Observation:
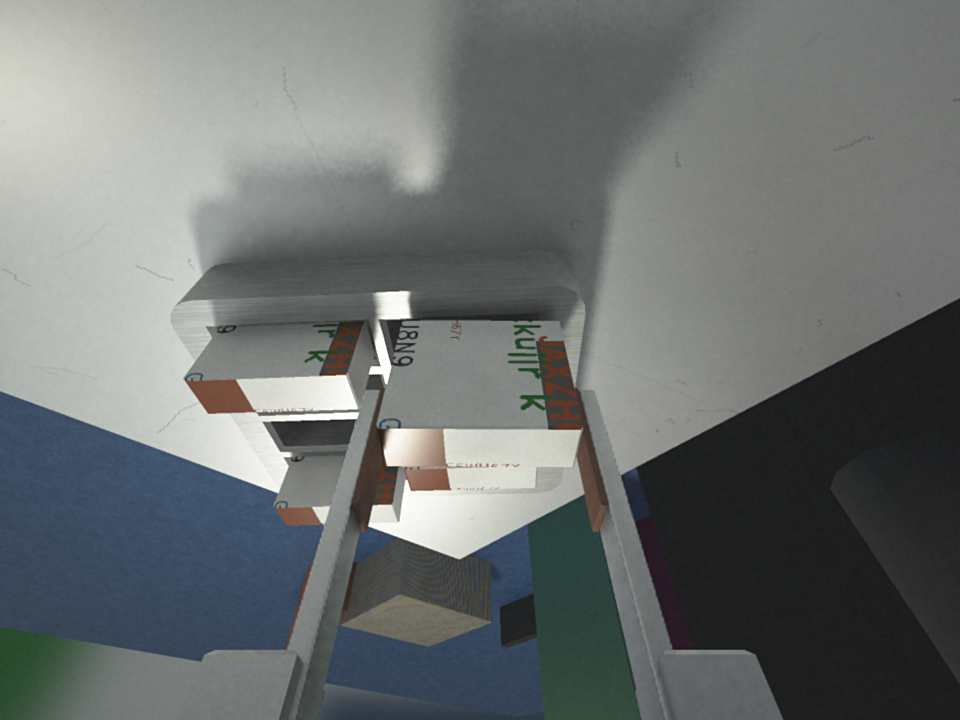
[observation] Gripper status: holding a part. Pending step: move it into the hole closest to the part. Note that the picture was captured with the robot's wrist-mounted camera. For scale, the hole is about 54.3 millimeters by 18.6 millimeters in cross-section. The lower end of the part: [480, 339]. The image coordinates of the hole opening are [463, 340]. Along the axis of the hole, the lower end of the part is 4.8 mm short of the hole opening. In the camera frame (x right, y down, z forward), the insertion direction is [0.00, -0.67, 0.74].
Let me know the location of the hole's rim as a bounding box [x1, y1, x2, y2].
[385, 317, 539, 362]
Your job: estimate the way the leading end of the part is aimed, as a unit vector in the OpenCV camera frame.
[0.01, -0.65, 0.76]
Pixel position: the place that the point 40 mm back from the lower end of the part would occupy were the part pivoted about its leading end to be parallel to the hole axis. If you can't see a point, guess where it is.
[481, 429]
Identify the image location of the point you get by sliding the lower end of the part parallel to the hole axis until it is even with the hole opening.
[480, 331]
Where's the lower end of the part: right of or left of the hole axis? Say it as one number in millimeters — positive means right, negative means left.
6
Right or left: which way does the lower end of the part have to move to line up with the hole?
Left
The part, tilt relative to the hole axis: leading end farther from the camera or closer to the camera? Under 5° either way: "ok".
ok
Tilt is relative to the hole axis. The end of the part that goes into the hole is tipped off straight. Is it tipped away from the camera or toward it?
away
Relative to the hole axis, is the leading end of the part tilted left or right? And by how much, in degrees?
Right, 1°
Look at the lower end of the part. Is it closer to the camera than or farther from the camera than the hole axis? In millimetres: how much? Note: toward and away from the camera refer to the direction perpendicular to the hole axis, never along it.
Closer, 5 mm
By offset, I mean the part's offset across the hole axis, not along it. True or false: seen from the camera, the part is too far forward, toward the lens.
True
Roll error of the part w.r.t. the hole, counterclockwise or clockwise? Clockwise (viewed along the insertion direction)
Clockwise
